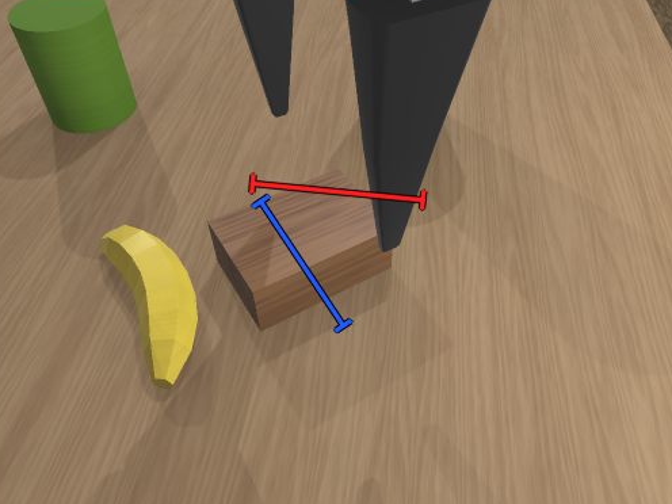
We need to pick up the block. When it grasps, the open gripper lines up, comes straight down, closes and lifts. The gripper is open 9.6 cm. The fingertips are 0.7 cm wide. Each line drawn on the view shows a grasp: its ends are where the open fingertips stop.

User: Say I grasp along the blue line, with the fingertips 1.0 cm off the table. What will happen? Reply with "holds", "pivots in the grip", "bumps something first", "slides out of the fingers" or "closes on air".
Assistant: holds
